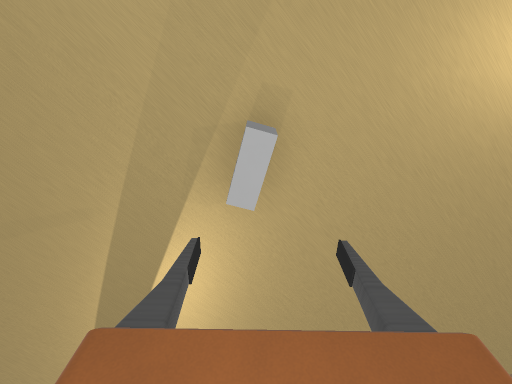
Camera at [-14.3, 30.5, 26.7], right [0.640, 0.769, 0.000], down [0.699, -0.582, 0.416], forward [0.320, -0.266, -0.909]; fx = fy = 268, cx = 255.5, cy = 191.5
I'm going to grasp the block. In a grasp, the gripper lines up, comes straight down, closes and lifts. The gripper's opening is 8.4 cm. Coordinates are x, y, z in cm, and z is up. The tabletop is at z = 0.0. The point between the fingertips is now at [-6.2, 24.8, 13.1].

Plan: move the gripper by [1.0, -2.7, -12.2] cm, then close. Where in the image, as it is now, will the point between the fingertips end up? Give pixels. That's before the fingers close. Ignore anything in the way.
[250, 196]

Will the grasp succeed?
Yes.

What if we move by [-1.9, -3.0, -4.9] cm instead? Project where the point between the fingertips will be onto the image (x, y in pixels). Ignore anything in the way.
[221, 213]

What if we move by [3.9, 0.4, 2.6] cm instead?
[319, 313]
